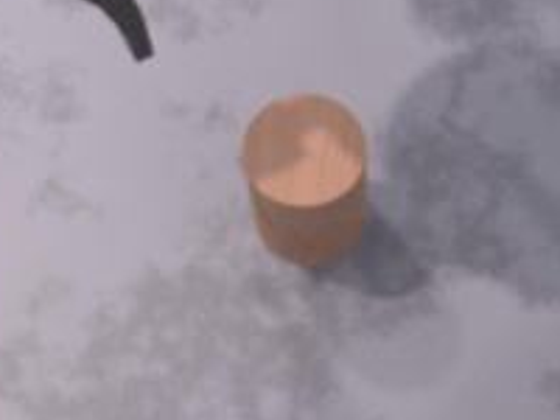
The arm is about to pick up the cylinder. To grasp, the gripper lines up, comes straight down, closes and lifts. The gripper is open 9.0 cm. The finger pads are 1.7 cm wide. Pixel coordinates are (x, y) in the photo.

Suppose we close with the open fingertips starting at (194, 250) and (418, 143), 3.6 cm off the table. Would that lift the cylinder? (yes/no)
yes
